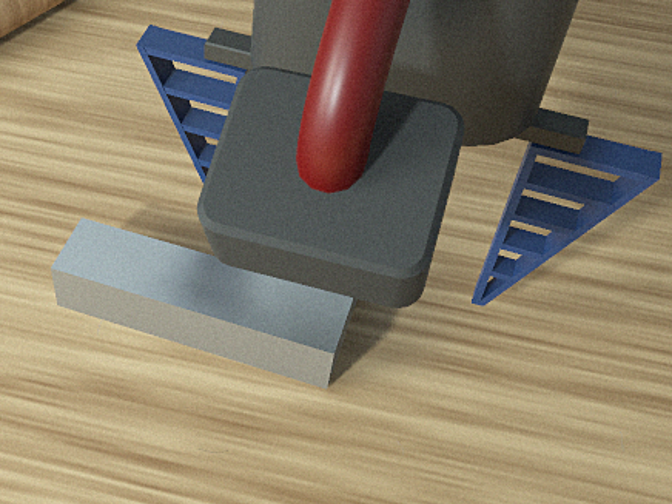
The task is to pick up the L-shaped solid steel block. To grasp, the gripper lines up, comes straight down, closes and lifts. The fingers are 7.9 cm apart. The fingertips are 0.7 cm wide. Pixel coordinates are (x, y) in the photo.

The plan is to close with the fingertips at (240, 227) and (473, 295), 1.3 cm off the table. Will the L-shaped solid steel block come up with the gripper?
Yes
